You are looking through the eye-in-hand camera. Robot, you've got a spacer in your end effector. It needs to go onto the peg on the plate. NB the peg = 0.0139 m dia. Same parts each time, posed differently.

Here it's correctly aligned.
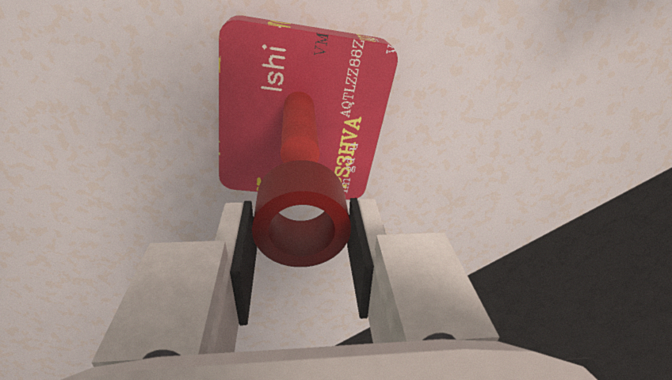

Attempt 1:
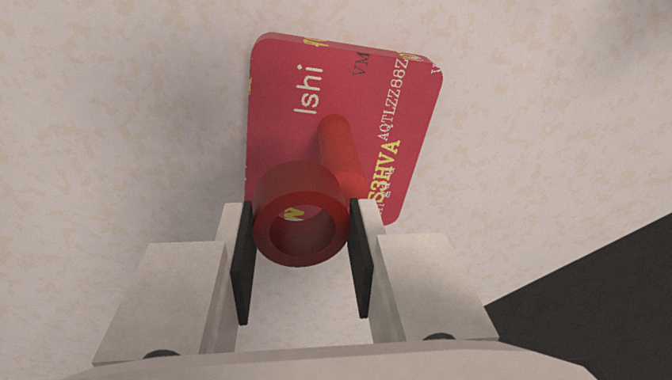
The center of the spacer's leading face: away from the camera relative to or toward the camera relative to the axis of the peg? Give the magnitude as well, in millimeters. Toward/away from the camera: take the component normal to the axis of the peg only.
Toward, 4.8 mm
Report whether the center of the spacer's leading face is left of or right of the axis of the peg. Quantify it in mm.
Left, 15.0 mm
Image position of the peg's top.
(346, 190)
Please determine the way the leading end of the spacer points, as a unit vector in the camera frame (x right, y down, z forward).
[-0.16, -0.54, 0.82]

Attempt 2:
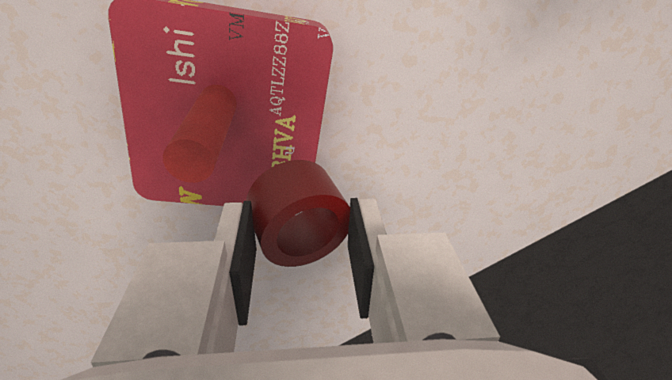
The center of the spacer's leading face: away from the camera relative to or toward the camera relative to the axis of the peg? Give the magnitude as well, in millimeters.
Away, 0.6 mm
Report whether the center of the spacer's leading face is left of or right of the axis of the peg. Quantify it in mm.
Right, 29.3 mm
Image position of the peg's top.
(188, 161)
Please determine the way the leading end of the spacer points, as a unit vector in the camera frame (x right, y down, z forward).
[-0.40, -0.60, 0.69]

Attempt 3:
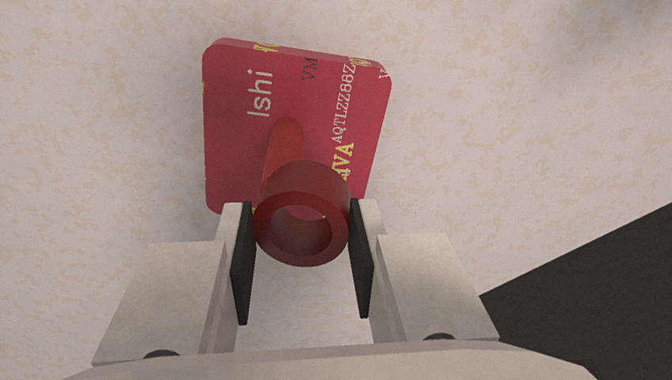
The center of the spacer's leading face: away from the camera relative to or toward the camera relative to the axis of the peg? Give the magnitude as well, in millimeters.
Toward, 7.4 mm
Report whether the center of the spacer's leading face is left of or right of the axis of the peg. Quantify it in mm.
Right, 8.5 mm
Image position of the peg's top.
(280, 191)
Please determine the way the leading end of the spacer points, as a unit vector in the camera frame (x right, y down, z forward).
[0.09, -0.55, 0.83]

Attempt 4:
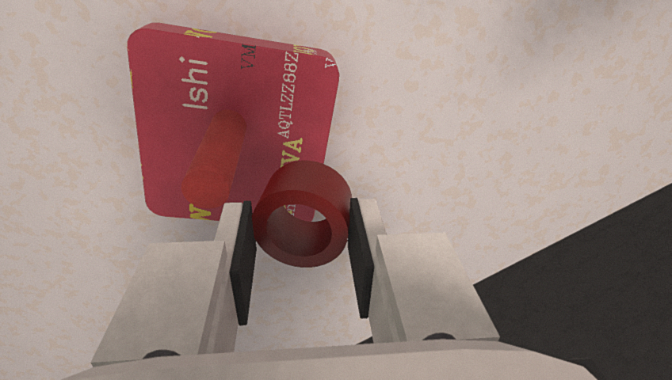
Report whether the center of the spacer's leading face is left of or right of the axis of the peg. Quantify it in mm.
Right, 30.2 mm
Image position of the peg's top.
(205, 190)
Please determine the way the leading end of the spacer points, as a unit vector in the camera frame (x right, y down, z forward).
[0.12, -0.53, 0.84]

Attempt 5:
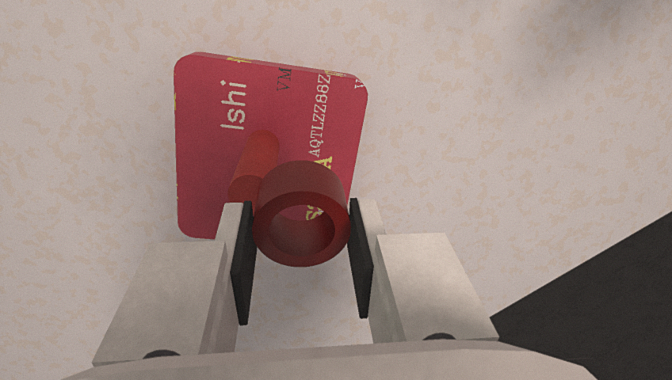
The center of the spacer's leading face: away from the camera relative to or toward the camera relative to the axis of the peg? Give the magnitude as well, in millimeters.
Toward, 4.8 mm
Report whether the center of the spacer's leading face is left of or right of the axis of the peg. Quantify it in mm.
Right, 15.1 mm
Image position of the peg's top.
(250, 195)
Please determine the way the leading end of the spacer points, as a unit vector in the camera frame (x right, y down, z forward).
[-0.09, -0.55, 0.83]

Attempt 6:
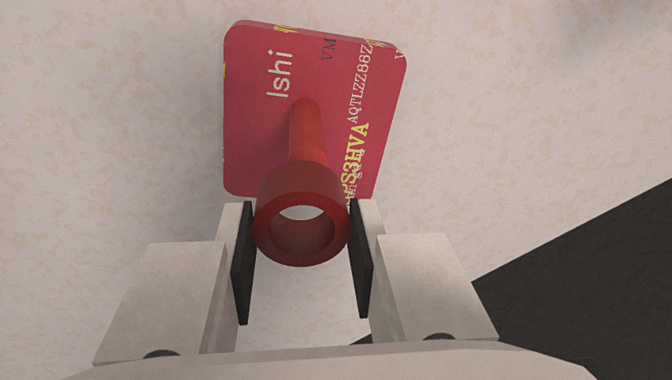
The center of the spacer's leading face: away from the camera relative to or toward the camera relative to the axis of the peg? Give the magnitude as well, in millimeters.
Toward, 1.6 mm
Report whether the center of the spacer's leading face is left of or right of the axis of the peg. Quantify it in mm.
Left, 2.7 mm
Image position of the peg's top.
(308, 164)
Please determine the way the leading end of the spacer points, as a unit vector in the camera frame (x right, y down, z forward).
[-0.09, -0.55, 0.83]

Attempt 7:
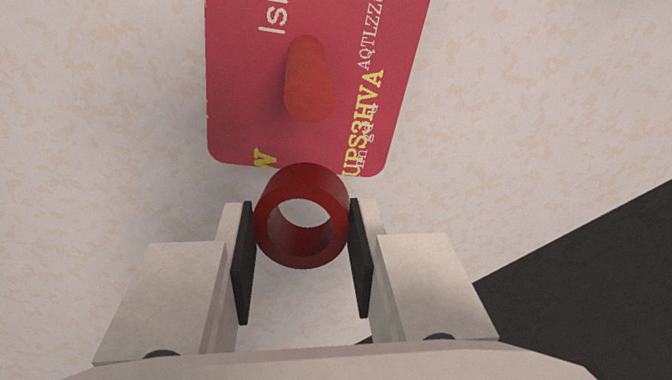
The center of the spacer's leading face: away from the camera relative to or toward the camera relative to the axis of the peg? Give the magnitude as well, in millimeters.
Away, 30.2 mm
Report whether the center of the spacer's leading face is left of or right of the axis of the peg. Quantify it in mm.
Left, 3.0 mm
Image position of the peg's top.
(310, 98)
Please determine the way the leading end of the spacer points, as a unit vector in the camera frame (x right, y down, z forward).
[0.04, -0.40, 0.91]
